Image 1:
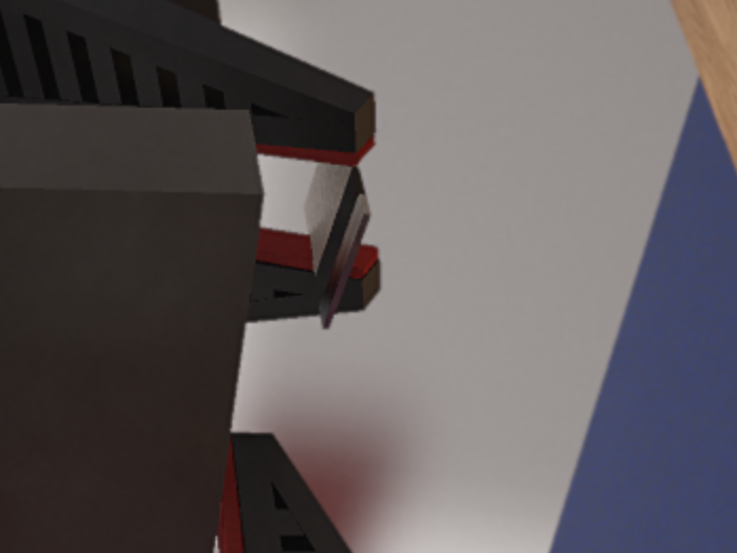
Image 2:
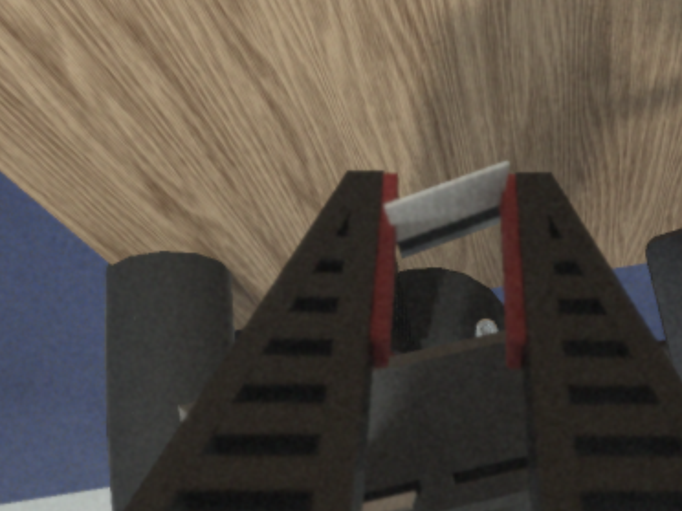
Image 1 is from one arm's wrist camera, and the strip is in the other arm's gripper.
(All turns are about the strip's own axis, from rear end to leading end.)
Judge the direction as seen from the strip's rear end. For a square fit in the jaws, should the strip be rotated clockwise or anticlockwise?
Clockwise

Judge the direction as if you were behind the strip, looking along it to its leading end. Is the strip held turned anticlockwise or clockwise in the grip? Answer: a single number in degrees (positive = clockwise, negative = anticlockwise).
-21

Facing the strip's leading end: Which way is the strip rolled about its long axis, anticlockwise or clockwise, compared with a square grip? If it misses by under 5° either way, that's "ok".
Clockwise

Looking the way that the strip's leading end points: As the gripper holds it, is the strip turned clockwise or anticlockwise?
Anticlockwise

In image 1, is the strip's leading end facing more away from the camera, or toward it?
Toward
